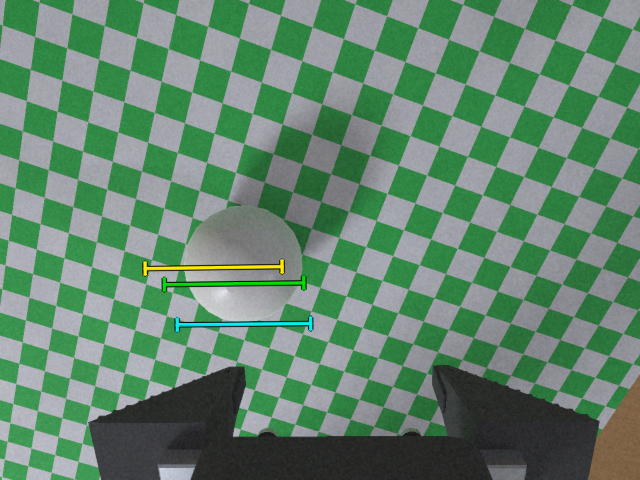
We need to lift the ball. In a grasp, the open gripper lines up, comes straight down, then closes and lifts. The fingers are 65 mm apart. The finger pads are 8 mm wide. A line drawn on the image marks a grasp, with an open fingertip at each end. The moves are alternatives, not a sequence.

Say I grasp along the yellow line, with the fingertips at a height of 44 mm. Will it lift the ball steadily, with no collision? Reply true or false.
false

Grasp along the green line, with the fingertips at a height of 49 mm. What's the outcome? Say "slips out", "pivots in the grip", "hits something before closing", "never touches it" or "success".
slips out
